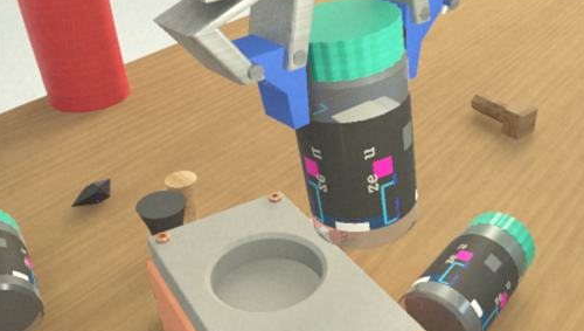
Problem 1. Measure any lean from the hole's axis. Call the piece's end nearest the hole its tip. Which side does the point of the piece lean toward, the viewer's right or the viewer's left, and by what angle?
The viewer's right, 6°
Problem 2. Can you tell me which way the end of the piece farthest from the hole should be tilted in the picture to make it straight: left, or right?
Right
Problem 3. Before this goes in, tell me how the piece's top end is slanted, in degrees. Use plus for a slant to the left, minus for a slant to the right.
+6°
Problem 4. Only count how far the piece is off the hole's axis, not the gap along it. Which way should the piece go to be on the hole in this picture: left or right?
left
